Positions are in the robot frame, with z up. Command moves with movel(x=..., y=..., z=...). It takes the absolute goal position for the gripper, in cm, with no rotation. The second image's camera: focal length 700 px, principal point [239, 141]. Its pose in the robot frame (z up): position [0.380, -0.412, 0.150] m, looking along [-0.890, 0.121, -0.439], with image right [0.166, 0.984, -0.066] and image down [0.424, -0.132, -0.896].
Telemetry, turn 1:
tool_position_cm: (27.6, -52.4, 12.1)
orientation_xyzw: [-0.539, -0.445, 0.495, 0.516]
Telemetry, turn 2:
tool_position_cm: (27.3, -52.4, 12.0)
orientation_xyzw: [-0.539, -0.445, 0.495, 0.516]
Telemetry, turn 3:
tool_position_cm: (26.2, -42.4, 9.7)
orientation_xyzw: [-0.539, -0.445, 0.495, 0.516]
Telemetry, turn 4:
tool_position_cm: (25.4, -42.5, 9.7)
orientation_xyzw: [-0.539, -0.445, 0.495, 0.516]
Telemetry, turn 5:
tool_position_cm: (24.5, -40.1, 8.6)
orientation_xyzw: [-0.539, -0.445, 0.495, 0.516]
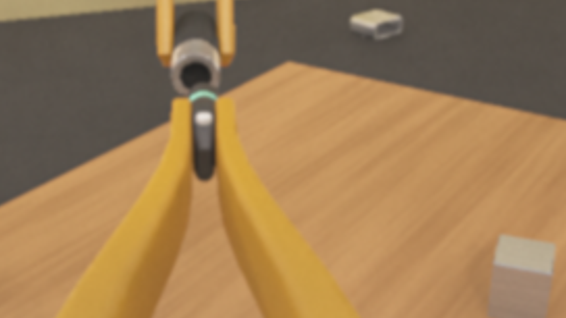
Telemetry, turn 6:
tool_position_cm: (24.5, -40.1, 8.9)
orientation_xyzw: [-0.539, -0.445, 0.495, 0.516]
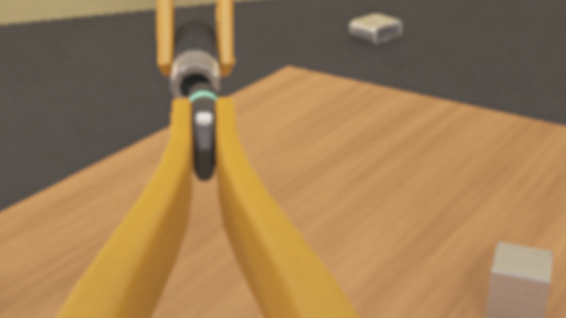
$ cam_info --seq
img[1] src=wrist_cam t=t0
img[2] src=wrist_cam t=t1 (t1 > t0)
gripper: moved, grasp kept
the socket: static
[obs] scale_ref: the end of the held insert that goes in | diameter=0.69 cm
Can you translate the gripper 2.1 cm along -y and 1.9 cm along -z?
movel(x=24.5, y=-42.2, z=7.0)

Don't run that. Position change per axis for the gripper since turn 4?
(-0.9, 2.4, -0.8)

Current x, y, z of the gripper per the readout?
(24.5, -40.1, 8.9)
